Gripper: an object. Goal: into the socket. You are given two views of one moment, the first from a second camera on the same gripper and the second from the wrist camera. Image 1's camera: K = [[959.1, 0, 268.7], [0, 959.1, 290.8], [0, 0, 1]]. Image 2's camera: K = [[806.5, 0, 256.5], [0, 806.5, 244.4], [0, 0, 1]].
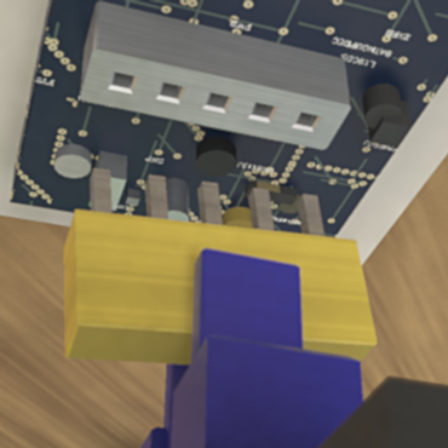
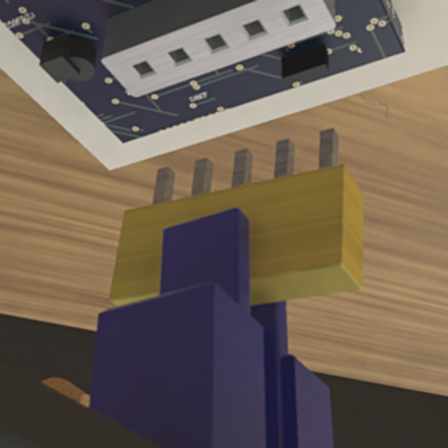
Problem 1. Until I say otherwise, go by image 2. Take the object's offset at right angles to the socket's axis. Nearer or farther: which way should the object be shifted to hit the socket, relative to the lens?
Nearer
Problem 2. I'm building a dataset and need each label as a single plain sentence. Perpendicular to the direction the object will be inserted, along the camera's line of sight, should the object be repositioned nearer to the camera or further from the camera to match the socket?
It should be repositioned nearer to the camera.
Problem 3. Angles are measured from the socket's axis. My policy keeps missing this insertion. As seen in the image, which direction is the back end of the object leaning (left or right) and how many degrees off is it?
Left, 3.4 degrees
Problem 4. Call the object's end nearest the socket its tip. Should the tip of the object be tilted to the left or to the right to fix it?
The tip should be tilted to the left.
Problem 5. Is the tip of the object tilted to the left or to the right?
The tip is tilted to the right.
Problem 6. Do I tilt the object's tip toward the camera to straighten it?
No.
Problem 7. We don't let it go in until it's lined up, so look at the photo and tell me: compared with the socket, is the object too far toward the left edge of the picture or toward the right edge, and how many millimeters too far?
Toward the right edge, 5.9 mm
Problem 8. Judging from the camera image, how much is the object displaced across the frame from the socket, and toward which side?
5.9 mm toward the right
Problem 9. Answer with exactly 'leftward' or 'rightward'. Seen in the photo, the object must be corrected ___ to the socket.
leftward
